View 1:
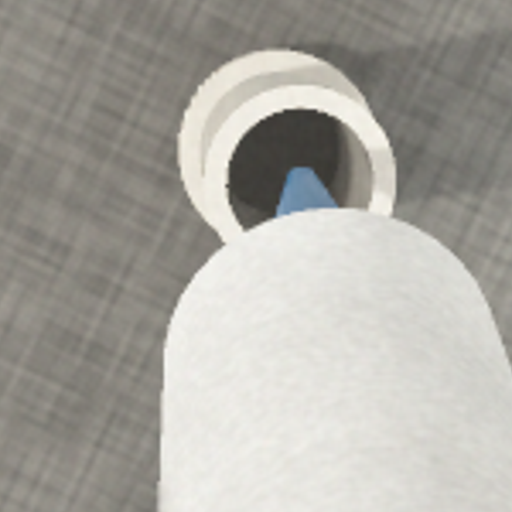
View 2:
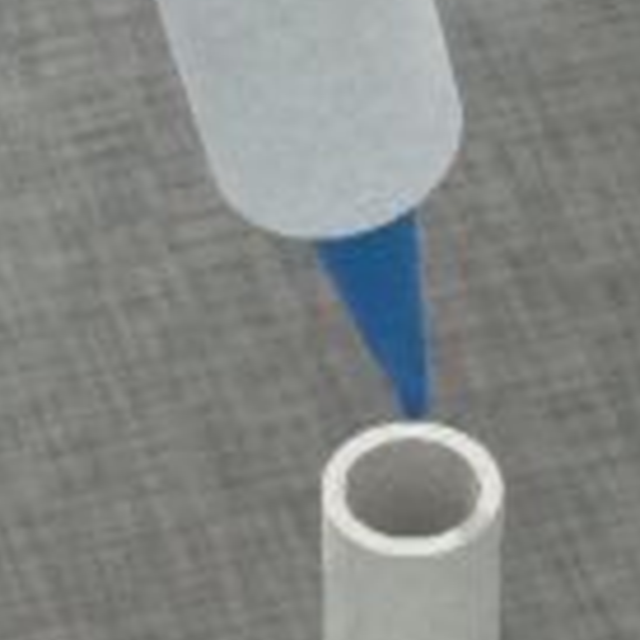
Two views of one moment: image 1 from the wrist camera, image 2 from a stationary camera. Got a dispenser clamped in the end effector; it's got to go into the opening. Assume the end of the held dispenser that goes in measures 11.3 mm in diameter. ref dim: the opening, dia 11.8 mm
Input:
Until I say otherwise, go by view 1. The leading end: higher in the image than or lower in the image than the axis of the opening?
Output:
Higher
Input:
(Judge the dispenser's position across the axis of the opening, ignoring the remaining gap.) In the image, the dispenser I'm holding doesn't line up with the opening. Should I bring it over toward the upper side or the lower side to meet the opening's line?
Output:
lower
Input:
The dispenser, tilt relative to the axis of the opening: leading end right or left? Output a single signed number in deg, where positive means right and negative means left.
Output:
0
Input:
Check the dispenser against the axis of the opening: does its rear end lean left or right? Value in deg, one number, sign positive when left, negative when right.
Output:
0
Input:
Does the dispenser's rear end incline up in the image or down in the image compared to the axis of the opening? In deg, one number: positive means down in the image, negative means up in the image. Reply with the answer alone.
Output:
+13
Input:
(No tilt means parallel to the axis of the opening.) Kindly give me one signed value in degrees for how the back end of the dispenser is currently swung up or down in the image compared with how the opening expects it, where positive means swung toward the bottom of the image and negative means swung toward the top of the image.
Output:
+13°
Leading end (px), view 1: [301, 180]
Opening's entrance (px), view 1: [299, 182]
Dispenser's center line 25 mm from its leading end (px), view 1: [320, 299]
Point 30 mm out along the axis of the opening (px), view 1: [326, 220]
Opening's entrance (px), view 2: [411, 488]
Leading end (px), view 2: [415, 408]
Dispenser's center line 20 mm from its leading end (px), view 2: [373, 262]
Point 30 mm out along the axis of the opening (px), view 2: [410, 226]
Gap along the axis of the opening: 0.87 cm
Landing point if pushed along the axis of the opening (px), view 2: [416, 481]
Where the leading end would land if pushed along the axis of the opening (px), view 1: [295, 171]
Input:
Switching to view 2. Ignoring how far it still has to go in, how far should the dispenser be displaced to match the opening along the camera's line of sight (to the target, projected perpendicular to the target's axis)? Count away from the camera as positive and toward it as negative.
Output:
-0.8 mm
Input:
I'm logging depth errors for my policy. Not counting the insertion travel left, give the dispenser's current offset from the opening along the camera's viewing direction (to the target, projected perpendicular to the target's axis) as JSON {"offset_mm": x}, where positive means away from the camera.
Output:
{"offset_mm": 0.8}
